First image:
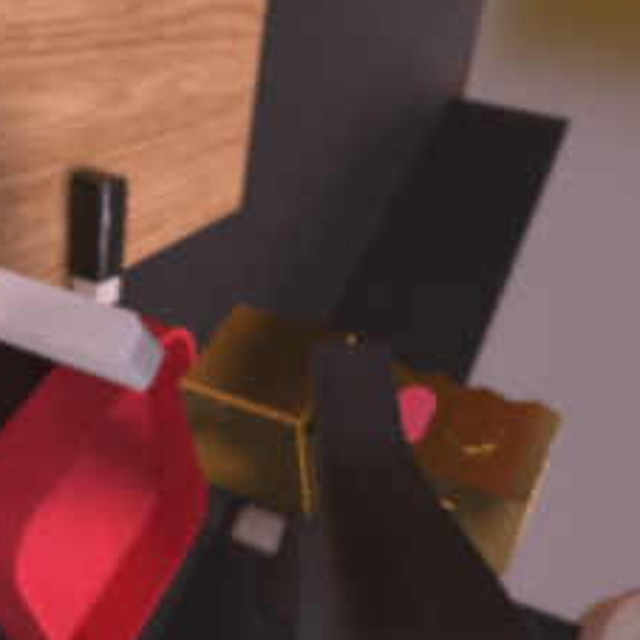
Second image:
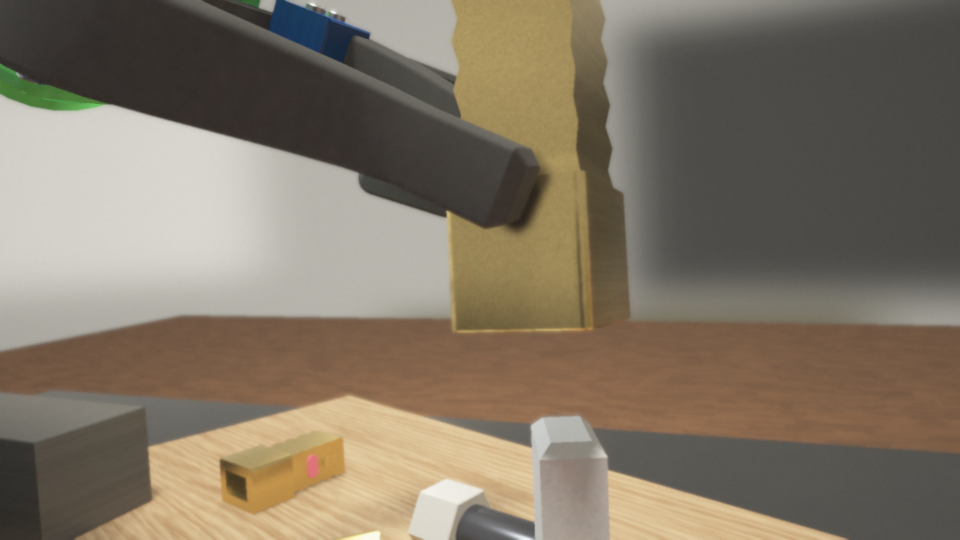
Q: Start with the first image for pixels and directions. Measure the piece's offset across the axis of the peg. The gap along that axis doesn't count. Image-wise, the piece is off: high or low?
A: Low
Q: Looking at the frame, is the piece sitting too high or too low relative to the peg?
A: Too low
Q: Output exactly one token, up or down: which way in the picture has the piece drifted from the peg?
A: down
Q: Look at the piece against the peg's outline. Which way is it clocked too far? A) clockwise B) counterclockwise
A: A
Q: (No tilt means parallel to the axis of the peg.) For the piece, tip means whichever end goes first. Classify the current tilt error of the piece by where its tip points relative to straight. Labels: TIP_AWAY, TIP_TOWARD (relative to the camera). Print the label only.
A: TIP_AWAY
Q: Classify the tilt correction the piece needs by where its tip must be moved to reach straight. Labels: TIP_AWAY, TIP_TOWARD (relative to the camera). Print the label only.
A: TIP_TOWARD
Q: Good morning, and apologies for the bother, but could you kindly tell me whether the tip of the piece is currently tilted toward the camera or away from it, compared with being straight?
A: Away
